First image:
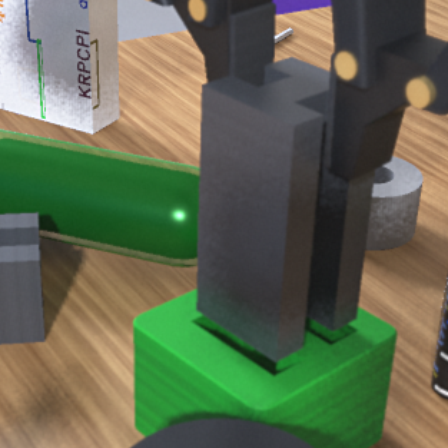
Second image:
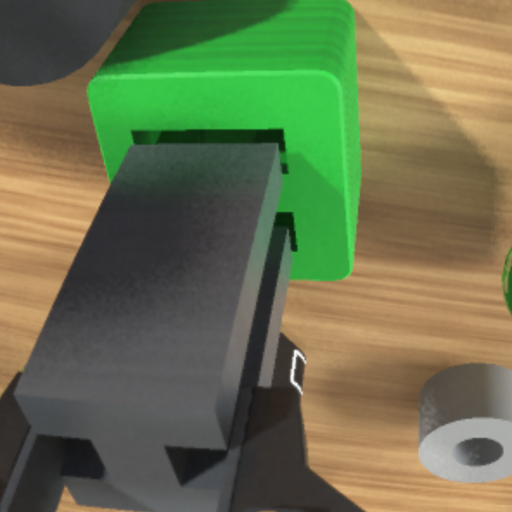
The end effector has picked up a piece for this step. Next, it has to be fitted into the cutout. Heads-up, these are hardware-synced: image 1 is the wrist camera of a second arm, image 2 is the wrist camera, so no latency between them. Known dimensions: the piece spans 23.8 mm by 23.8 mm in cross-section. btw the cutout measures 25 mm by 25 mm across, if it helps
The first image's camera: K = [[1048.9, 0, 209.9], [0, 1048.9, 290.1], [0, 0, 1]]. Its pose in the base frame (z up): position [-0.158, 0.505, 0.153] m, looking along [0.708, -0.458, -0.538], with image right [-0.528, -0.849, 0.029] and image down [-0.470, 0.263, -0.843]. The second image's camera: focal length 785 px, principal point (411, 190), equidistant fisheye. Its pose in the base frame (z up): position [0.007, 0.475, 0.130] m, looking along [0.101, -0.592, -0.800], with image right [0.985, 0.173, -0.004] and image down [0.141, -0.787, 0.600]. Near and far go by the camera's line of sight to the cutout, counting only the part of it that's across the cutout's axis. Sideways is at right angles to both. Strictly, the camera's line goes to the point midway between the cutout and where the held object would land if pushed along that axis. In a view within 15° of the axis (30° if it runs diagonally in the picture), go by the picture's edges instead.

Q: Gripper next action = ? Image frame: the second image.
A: It's lined up and straight, so slide it straight in.
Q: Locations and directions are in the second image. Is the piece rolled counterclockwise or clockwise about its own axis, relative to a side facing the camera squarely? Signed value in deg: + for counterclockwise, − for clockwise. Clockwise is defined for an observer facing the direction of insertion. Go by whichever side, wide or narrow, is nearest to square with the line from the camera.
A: +23.0
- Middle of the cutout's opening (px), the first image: (274, 325)
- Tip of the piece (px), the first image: (276, 314)
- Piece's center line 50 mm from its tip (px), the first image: (292, 89)
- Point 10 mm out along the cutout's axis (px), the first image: (277, 285)
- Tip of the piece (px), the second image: (213, 205)
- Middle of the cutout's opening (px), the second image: (216, 193)
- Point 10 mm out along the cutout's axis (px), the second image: (203, 232)
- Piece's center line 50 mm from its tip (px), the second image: (136, 463)
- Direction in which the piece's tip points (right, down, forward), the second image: [0.00, -0.60, 0.80]
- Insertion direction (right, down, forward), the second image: [0.00, -0.60, 0.80]
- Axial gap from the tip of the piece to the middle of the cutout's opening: 3 mm
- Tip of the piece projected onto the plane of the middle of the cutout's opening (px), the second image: (216, 195)
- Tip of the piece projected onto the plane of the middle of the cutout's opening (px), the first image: (275, 324)
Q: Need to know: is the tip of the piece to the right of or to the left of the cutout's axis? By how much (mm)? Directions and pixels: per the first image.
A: 0 mm
